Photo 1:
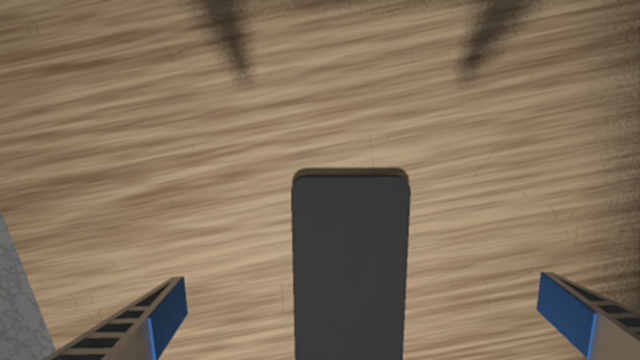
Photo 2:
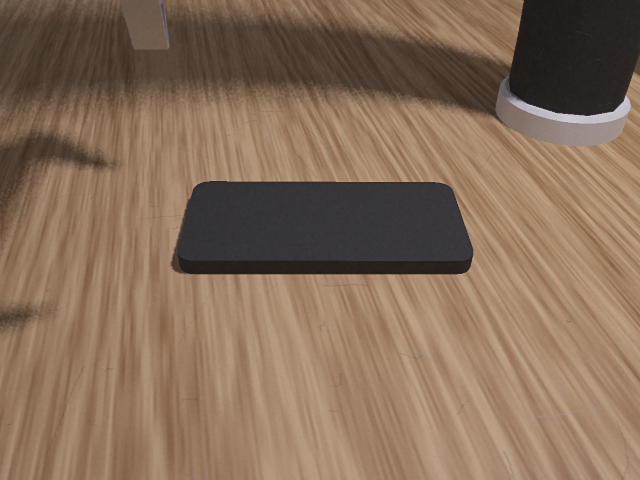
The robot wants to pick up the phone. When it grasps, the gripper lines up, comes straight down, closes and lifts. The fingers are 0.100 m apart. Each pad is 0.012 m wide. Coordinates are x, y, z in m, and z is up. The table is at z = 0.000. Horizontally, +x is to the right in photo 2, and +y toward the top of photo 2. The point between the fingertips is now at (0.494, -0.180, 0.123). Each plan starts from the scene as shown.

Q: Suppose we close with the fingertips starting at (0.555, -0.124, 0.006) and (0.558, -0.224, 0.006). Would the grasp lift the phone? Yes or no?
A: Yes

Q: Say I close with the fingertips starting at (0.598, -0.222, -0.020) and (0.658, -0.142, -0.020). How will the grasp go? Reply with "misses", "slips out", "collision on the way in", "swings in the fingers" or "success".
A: collision on the way in

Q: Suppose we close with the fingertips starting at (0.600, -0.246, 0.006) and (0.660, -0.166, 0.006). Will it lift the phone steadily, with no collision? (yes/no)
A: no

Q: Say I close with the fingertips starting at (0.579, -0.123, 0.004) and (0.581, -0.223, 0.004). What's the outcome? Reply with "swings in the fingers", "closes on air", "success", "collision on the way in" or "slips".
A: success

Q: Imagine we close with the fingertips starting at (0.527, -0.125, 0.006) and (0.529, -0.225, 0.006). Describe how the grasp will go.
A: It's held firmly, and lifts cleanly.

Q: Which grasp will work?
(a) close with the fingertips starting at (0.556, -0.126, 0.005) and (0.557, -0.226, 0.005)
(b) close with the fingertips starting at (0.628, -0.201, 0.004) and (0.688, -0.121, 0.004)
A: (a)
